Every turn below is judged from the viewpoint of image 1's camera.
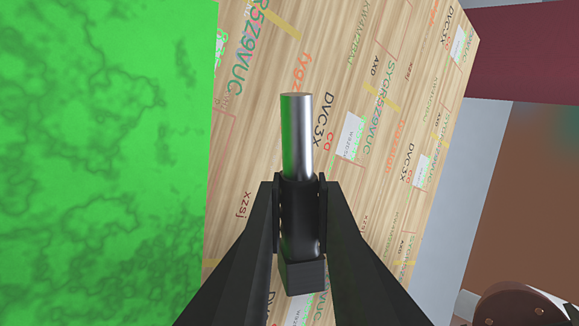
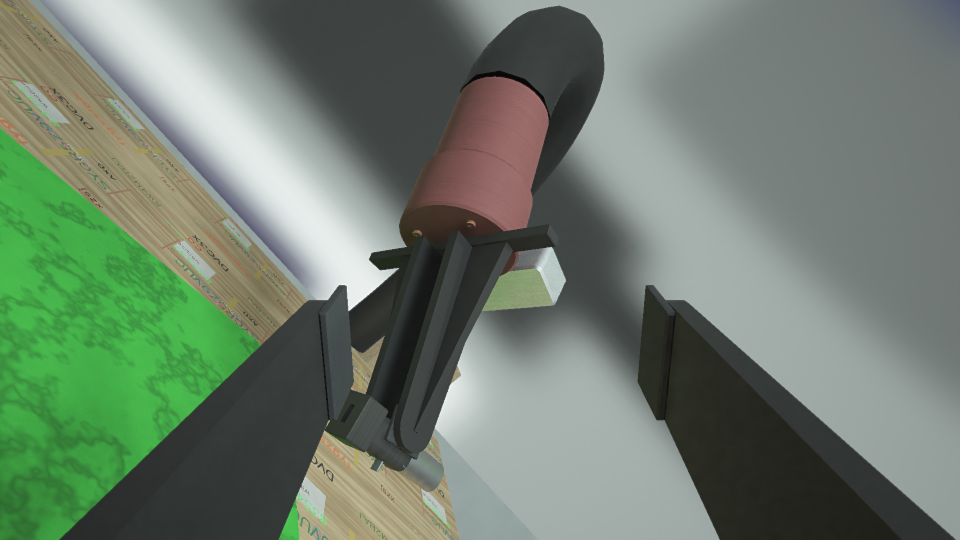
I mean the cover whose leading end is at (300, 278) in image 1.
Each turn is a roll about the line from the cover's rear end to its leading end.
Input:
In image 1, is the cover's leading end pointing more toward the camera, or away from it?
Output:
Away
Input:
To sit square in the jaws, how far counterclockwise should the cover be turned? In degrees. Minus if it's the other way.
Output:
-13
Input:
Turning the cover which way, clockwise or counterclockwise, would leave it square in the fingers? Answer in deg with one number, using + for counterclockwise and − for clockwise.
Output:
-13
